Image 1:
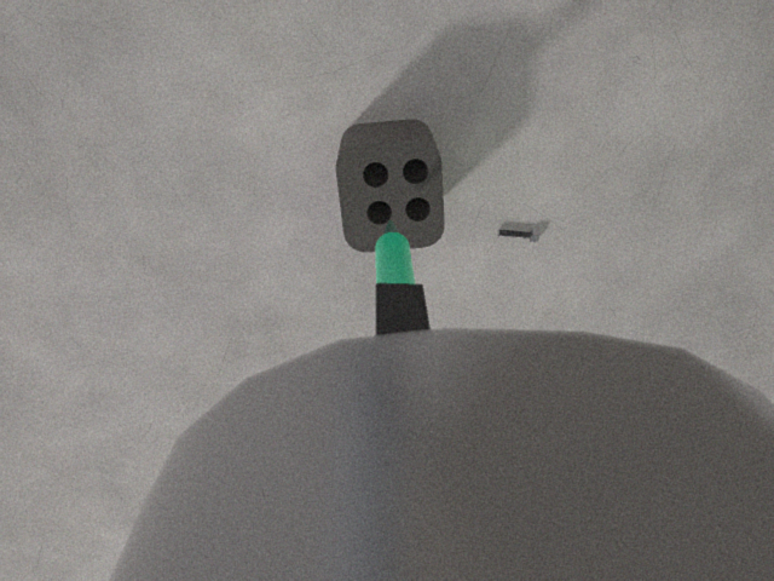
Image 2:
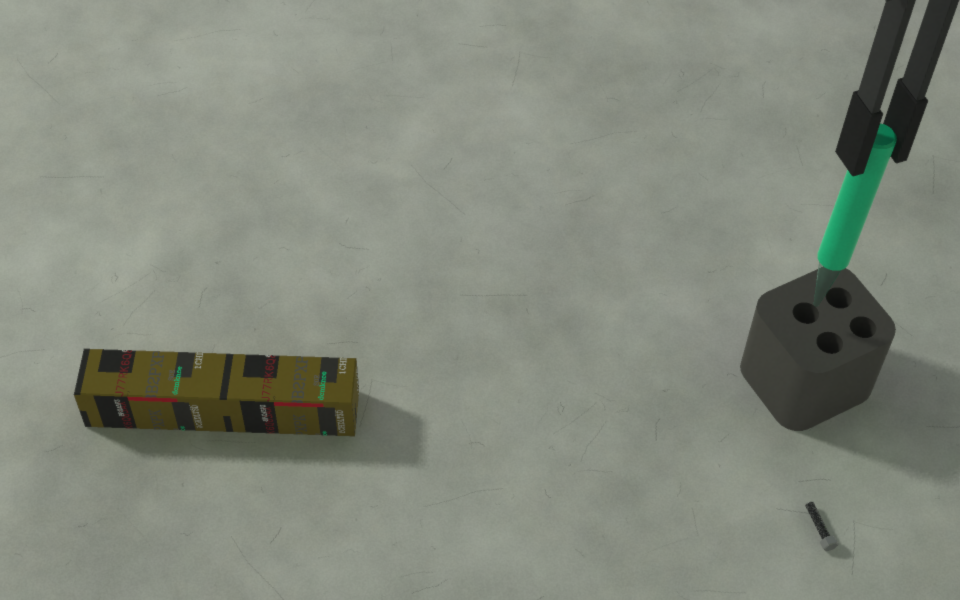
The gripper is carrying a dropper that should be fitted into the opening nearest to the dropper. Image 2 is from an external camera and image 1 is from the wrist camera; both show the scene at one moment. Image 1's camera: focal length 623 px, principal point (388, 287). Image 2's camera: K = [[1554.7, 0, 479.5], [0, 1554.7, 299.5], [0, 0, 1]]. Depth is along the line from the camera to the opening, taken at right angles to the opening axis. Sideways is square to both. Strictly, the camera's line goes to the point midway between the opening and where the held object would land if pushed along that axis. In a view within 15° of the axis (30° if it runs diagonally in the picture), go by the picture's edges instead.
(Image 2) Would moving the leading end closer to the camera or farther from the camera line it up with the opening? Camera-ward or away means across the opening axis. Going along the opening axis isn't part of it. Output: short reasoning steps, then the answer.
Image 2: leading end at (816, 304), opening at (805, 313)
Image 1: leading end at (390, 222), opening at (379, 212)
Let g be the gap along the axis, d the offset away from image 2's camera, and s the offset to the right in image 2
s ≈ 3.0 mm
In image 2 it looks 4.5 mm out along the axis: 0.61 g + 0.79 d = 4.5
In image 1 it looks 4.3 mm out along the axis: 0.32 g - 0.68 d - 0.66 s = 4.3
Solving: g = 12.0 mm, d = -3.6 mm
Answer: farther

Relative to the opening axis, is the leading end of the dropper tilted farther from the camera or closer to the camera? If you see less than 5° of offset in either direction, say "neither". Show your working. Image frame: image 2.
If it were straight, the dropper would be seen about 38° from end-on
It's seen about 39° from end-on
Its rear end leans 39 - 38 = 1° farther from the camera, so its leading end points closer to the camera
Answer: neither

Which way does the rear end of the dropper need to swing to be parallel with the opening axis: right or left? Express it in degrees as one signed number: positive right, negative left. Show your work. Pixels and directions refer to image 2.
Leading end at (816, 304)
50 mm back along its center line: (844, 228)
If it were straight, that would be at (840, 229)
The difference has a component of 3.3 px right
At about 2.62 px/mm, that's 3.3 / 2.62 = 1.3 mm
Its rear end leans asin(1.3 / 50) = 1° that way, so its leading end points left
Answer: -1
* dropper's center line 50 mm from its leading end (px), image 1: (394, 266)
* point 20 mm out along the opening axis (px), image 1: (379, 228)
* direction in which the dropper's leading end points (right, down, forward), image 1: [-0.02, -0.40, 0.92]
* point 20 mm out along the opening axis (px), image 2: (814, 284)
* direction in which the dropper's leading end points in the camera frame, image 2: [-0.05, 0.60, 0.80]
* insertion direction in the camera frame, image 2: [-0.02, 0.59, 0.81]
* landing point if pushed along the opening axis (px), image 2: (810, 321)
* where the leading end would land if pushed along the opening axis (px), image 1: (389, 213)

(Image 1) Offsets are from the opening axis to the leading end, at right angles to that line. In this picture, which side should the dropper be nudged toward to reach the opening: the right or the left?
It should be nudged toward the left.

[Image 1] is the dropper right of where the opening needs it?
yes
